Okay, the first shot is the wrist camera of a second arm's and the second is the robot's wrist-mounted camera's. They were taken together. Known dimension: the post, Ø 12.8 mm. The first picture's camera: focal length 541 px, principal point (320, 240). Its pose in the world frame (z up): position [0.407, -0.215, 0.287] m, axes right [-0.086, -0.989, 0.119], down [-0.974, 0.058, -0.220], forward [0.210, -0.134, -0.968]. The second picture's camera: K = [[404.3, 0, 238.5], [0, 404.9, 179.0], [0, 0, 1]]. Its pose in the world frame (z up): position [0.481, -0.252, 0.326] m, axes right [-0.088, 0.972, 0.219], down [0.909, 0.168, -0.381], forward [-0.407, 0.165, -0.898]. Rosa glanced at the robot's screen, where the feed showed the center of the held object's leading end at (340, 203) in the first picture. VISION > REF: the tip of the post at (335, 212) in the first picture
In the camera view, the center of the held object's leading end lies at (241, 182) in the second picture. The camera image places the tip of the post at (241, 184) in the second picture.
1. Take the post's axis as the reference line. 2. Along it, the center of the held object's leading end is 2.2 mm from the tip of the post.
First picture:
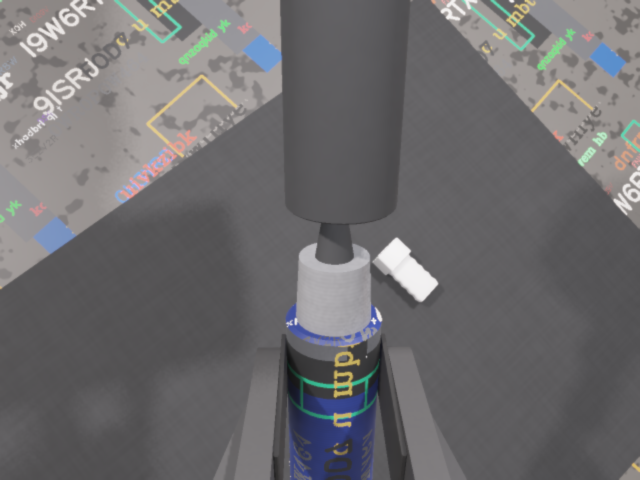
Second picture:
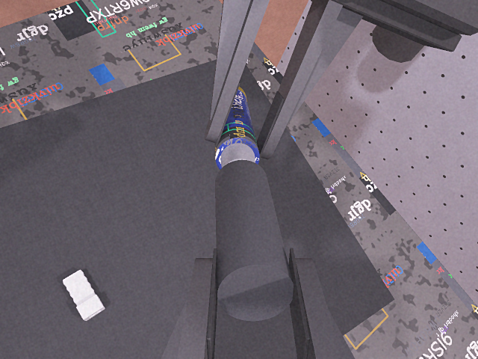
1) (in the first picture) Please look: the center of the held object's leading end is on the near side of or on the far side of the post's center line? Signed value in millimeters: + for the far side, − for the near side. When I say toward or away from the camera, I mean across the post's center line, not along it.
-2
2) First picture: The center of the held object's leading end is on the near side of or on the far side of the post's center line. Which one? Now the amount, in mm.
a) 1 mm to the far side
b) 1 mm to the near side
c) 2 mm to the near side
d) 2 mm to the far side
c
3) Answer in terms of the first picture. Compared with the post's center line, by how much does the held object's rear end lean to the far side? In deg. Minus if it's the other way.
0
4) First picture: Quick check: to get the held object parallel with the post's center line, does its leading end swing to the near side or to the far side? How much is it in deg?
0°
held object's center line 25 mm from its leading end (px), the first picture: (344, 26)
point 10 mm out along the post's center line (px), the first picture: (336, 150)
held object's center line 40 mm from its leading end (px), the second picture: (252, 268)
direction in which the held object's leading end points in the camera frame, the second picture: [-0.06, -0.50, 0.87]
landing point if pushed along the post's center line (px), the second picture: (240, 179)
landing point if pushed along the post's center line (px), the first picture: (340, 217)
